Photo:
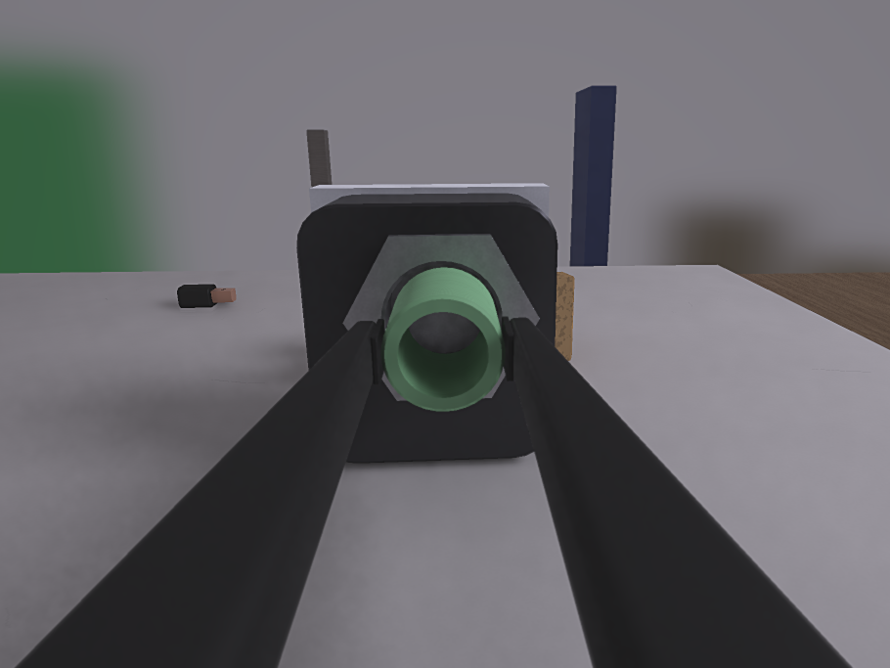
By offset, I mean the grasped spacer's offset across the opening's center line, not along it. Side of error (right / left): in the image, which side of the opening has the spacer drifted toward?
Right
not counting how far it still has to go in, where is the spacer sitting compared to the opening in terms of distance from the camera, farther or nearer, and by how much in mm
nearer, 2 mm
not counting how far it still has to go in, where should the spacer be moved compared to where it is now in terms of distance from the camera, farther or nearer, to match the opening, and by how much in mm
farther, 2 mm
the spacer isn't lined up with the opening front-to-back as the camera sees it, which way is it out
forward, toward the camera
